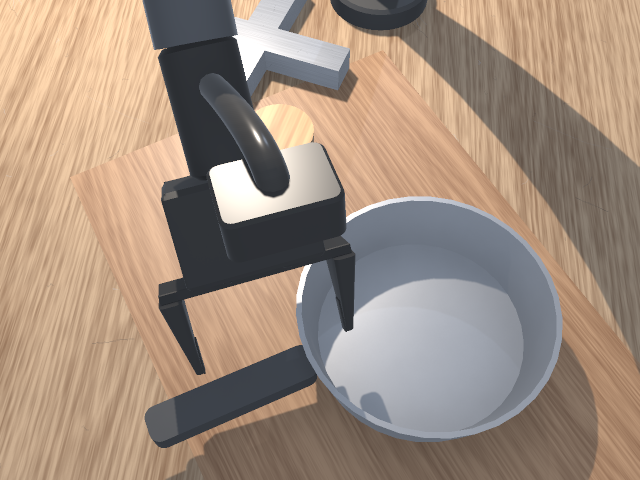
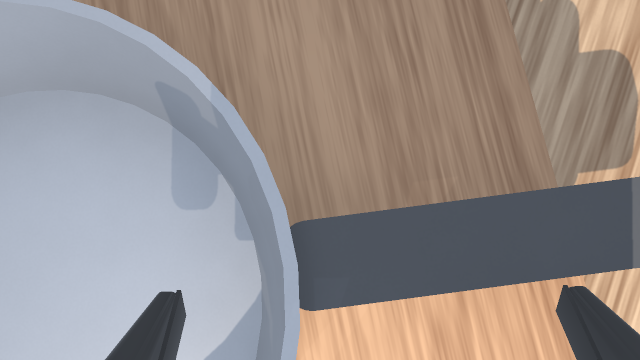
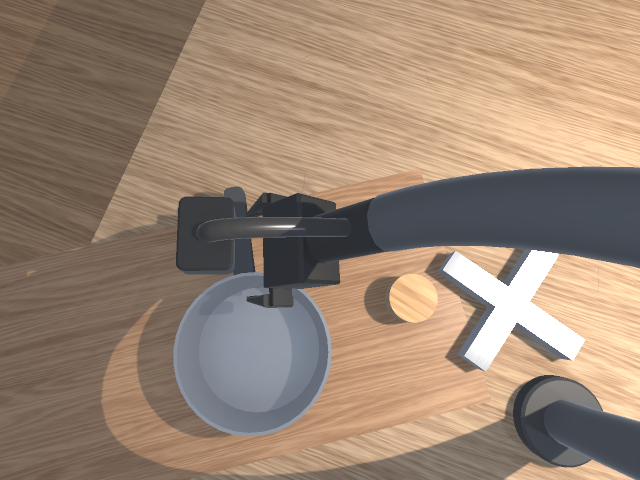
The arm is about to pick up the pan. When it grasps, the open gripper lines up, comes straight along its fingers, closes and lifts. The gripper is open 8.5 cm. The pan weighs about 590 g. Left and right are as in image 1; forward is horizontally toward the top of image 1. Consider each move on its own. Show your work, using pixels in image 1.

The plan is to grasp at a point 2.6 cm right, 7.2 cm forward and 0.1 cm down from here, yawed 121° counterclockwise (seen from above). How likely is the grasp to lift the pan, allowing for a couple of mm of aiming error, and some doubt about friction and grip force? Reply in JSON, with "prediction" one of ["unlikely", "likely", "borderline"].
Open fingertips: (272, 208) and (371, 284)
Their height above the table: 5.0 cm
Way in: clear.
Between the pads: nothing. They close 0.2 cm short of it.
Answer: {"prediction": "unlikely"}

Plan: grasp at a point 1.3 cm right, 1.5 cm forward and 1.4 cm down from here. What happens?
Open fingertips: (232, 355) and (363, 316)
Their height above the table: 3.7 cm
Way in: clear.
The fingers overlap it by 1.7 cm from their tips.
Width at the pads: 0.6 cm
Once gripped, the pads press on it about 5° from head-on.
Weight: about 590 g
Center of mass: (413, 329)
That's more twist than the pads can resist.
Answer: It swings in the fingers, since they grip too far from its center of mass.

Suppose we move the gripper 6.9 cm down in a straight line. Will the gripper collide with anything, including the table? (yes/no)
Path of the gripper's tip: (275, 350) to (281, 388)
Height above the table: 5.1 cm to -1.8 cm
After 3.0 cm, the body of the gripper hits the pan at (308, 262).
Answer: yes
